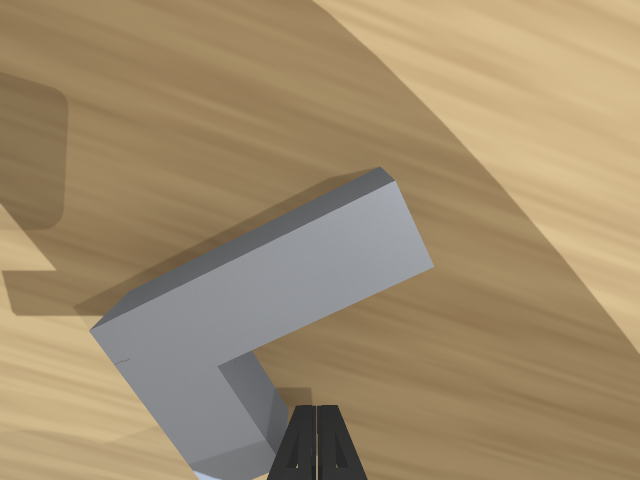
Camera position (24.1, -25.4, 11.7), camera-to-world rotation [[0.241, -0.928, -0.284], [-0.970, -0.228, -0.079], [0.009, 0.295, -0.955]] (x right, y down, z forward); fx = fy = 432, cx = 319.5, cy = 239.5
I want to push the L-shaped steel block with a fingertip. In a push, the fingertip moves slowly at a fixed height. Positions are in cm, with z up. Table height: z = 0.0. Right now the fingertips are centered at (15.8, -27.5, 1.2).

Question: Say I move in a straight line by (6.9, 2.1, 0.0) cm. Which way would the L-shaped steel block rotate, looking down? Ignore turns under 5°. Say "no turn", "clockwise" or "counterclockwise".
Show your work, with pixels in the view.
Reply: The push goes from (316, 416) to (299, 166).
In the view, it goes mostly up.
The center of mass is at (250, 320).
The push's line passes right of the center of mass.
Pushing up, right of the center of mass, turns it counterclockwise.
Answer: counterclockwise
